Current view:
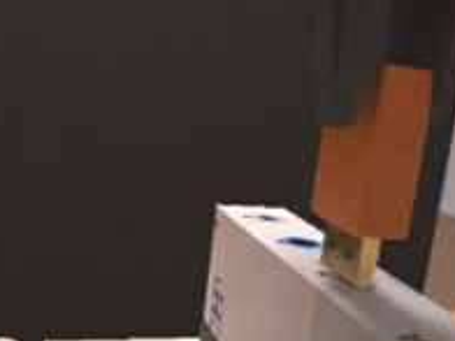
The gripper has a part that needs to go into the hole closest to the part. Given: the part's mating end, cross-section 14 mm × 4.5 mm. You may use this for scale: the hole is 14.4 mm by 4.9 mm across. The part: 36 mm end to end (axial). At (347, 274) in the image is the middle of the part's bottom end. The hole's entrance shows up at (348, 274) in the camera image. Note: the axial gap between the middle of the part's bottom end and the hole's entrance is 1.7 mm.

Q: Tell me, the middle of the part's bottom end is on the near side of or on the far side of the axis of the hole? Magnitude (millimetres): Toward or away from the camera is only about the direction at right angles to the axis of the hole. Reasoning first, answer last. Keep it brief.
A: Leading end at (347, 274), hole at (348, 274)
Gap along the axis ≈ 1.7 mm
Pushed straight in, it lands at (346, 283)
Its miss has a component of 8.8 px to the near side
Scale that way ≈ 1.57 px/mm
Offset = 8.8 / 1.57 = 5.6 mm
=> near side, 5.6 mm
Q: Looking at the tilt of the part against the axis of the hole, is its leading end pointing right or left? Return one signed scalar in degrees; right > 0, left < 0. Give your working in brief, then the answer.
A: Leading end at (347, 274)
30 mm back along its center line: (376, 102)
If it were straight, that would be at (376, 102)
The difference has a component of 0.0 px left
At about 6.07 px/mm, that's 0.0 / 6.07 = 0.0 mm
Its top leans asin(0.0 / 30) = 0° that way
=> 0
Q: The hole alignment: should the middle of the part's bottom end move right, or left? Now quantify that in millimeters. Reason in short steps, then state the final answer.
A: Leading end at (347, 274), hole at (348, 274)
Gap along the axis ≈ 1.7 mm
Pushed straight in, it lands at (346, 283)
Its miss has a component of 0.7 px left
Scale that way ≈ 5.58 px/mm
Offset = 0.7 / 5.58 = 0.1 mm
=> right, 0.1 mm
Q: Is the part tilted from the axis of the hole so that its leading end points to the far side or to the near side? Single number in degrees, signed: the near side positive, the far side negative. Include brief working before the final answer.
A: If it were straight, the part would be seen about 74° from end-on
It's seen about 74° from end-on
Its top leans 74 - 74 = 0°
=> 0
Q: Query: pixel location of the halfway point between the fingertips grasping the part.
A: (370, 130)
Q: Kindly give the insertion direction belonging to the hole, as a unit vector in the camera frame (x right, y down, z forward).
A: [-0.13, 0.97, 0.21]
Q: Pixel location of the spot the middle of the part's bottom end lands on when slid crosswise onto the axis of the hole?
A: (350, 265)
